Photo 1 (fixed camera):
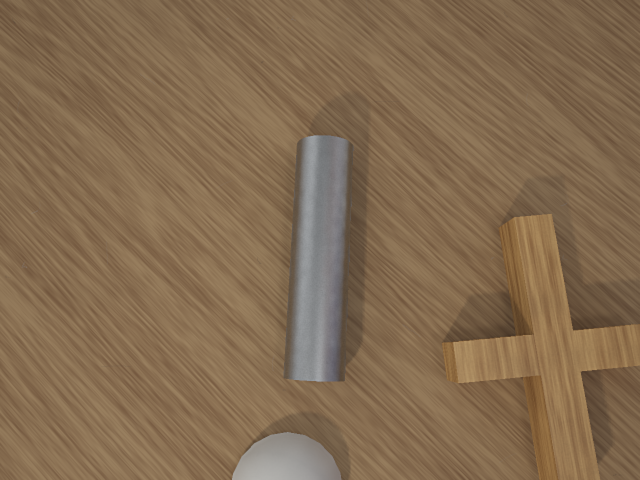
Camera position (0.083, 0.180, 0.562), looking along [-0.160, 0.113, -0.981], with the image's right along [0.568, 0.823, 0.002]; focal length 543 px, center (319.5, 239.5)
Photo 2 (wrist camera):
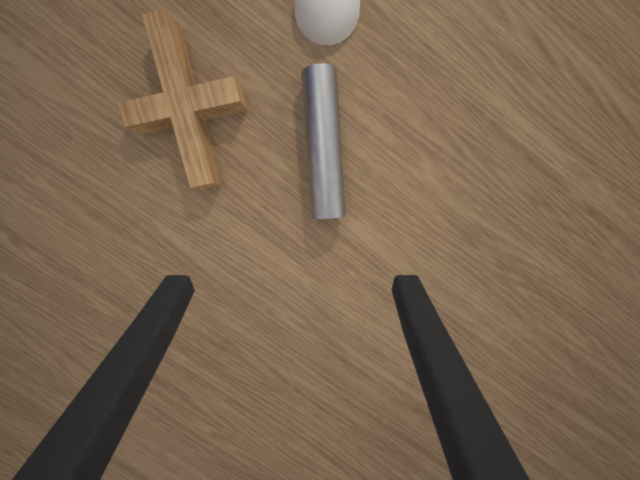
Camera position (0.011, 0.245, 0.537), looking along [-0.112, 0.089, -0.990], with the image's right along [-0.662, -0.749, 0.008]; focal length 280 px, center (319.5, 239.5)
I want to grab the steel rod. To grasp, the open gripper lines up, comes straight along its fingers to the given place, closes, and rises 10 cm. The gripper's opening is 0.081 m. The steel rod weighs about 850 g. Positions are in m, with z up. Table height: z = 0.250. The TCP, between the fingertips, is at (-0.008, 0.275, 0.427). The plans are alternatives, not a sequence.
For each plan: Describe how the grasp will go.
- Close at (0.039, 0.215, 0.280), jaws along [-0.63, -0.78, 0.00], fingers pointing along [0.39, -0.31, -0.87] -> It slips out of the fingers as they lift.
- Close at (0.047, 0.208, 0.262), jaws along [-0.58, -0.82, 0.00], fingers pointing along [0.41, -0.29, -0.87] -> It's held firmly, and lifts cleanly.
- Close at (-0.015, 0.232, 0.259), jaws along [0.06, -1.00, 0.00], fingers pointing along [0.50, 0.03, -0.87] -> It slips out as the fingers close.
